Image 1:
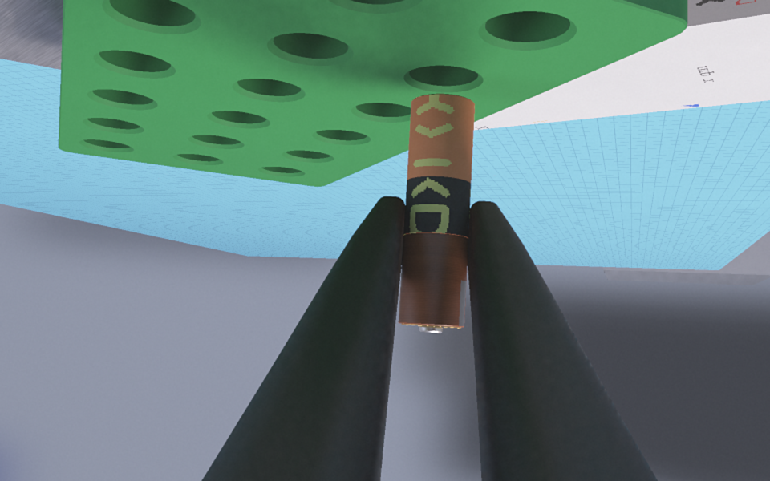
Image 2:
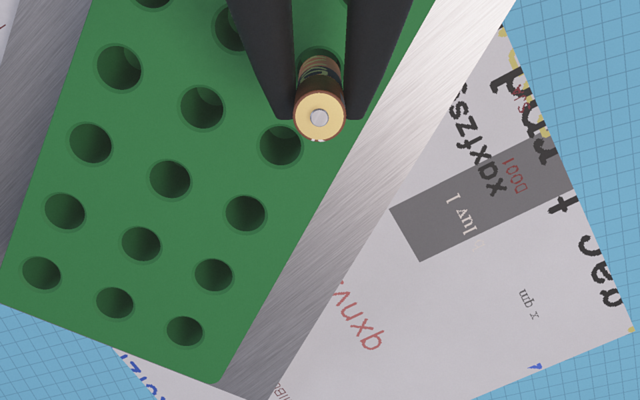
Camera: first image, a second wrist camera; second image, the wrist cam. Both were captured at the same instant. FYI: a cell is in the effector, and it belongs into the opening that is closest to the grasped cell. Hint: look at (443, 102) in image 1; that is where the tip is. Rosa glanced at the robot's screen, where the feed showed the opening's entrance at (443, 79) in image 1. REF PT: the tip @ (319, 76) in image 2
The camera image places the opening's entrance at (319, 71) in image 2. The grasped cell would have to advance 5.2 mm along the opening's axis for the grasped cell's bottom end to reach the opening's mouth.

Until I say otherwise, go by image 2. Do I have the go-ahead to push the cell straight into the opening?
Yes. It's lined up and straight, so guide it straight in.
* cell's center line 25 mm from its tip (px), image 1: (437, 212)
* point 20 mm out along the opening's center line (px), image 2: (319, 84)
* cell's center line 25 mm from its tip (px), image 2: (319, 93)
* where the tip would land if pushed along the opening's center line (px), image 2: (319, 72)
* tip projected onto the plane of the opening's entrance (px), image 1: (444, 80)
